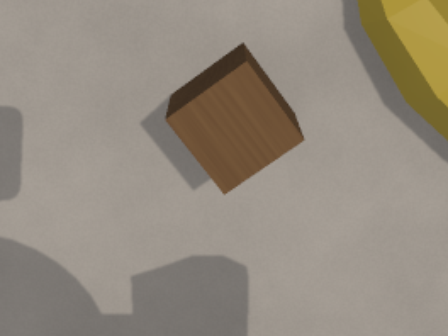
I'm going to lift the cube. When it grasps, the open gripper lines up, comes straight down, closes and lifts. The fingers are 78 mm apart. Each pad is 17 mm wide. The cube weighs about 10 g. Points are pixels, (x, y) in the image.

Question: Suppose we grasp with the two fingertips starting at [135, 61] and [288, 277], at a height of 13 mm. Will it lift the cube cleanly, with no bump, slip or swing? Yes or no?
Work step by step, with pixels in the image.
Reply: Way in: clear.
The fingers overlap it by 13 mm from their tips.
Width at the pads: 26 mm
Once gripped, the pads press on it head-on.
Weight: about 10 g
Center of mass: [234, 116], 11 mm horizontally from the middle of where it's gripped
The pads can hold that.
Answer: Yes
